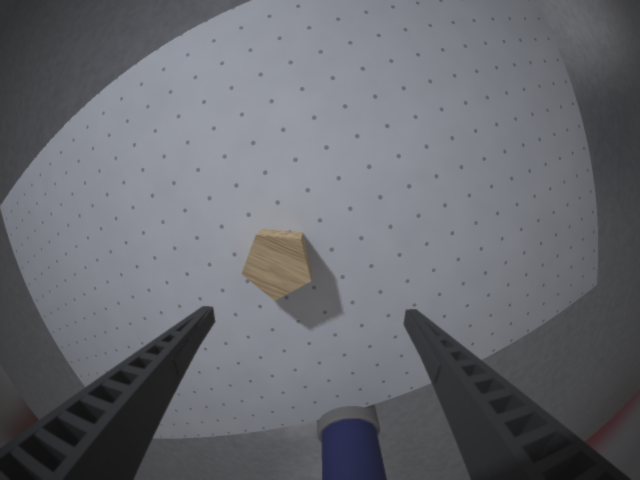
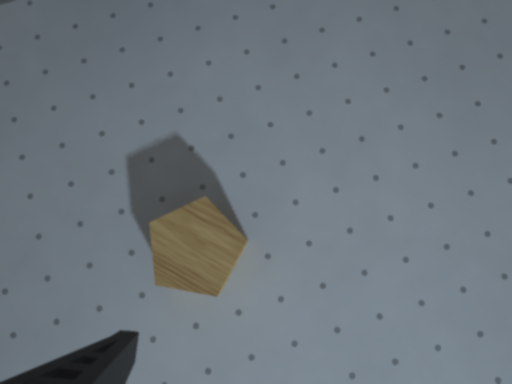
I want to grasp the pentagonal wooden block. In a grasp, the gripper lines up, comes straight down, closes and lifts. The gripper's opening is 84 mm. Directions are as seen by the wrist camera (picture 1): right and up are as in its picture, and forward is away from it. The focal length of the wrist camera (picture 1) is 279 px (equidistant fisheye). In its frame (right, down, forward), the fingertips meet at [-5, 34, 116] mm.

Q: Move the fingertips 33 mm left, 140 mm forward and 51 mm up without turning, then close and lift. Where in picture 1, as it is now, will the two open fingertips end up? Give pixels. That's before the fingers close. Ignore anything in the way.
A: [235, 221] and [324, 221]

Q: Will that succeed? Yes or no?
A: No

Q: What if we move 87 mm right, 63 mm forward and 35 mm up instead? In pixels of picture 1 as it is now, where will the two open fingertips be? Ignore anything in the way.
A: [381, 237] and [488, 238]

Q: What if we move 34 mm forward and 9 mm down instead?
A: [237, 314] and [385, 316]

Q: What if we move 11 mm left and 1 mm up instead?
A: [192, 309] and [380, 315]

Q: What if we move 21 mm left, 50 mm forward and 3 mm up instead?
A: [212, 288] and [346, 291]
